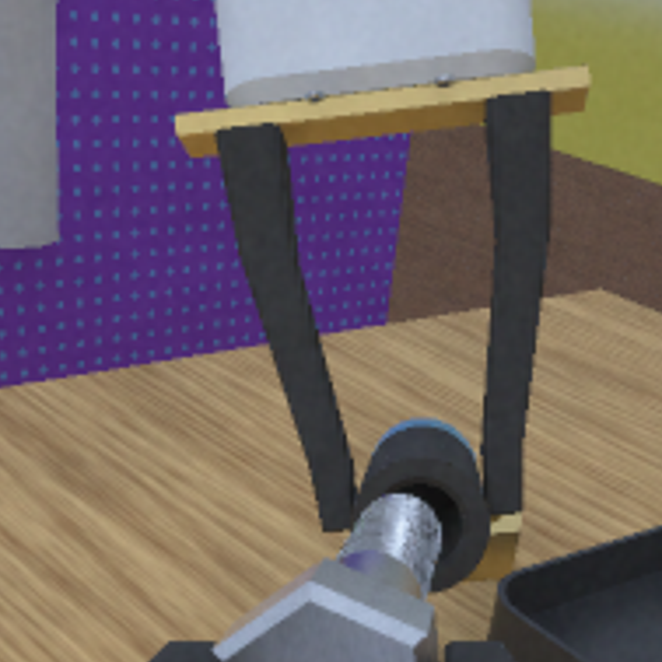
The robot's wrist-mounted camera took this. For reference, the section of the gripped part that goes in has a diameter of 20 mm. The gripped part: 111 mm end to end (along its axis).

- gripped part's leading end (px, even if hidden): (400,534)
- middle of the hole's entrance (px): (420,527)
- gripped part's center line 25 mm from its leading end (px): (388,560)
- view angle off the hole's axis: 11 degrees
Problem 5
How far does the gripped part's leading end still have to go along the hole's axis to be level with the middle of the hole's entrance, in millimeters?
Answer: Unclear from nearly end-on: about 0 to 28 mm. A side view would settle it.
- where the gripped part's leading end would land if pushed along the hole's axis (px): (402,515)
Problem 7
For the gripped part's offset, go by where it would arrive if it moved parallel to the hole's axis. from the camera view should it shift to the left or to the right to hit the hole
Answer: to the right
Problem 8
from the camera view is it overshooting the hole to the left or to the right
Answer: to the left
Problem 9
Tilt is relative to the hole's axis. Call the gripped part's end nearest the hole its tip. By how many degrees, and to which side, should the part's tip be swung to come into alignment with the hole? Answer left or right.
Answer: 4 degrees, left
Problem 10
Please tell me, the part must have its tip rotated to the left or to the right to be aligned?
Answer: To the left.
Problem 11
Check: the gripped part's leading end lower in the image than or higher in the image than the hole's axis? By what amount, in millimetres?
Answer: 3 mm higher
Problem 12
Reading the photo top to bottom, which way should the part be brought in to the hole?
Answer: Toward the bottom
